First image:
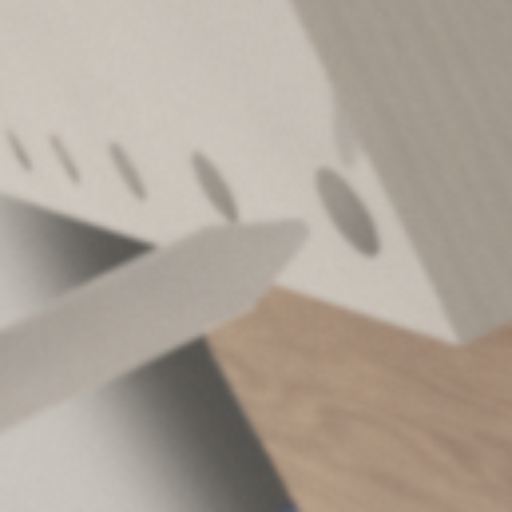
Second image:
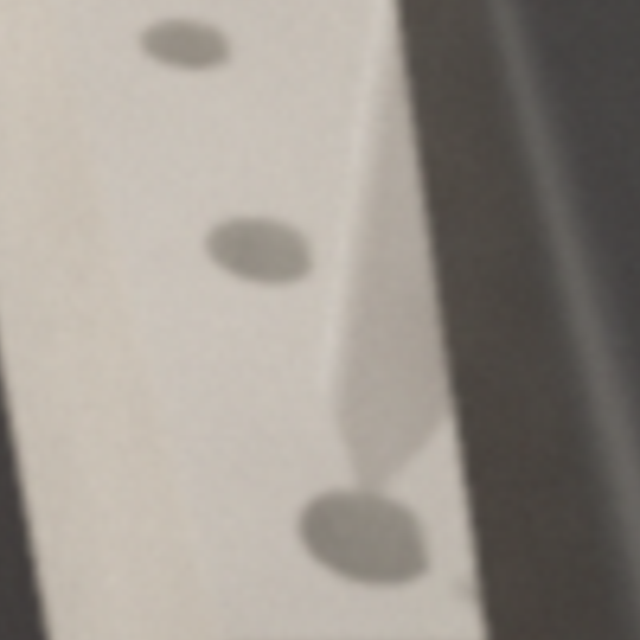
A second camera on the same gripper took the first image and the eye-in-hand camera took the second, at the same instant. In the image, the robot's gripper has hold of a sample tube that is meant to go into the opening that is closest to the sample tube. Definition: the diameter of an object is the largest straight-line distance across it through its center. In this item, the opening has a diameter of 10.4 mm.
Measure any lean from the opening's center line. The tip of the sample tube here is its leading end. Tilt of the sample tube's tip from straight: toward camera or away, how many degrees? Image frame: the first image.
Away, 3°
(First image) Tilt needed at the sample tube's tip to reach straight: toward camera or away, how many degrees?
Toward, 3°
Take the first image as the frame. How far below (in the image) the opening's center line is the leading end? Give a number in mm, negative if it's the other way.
-1
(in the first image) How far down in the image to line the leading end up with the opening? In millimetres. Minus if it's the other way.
1
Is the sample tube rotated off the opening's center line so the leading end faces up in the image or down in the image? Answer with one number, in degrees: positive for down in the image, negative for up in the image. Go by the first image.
1
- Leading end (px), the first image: [303, 228]
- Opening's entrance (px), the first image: [346, 212]
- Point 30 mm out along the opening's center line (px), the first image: [80, 354]
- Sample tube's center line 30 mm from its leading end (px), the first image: [38, 361]
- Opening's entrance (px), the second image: [366, 536]
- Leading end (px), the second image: [370, 482]
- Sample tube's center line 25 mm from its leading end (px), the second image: [412, 216]
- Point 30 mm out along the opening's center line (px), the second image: [399, 207]
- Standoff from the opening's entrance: 4 mm
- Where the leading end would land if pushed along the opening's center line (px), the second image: [366, 525]
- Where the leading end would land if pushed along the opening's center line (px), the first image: [340, 208]
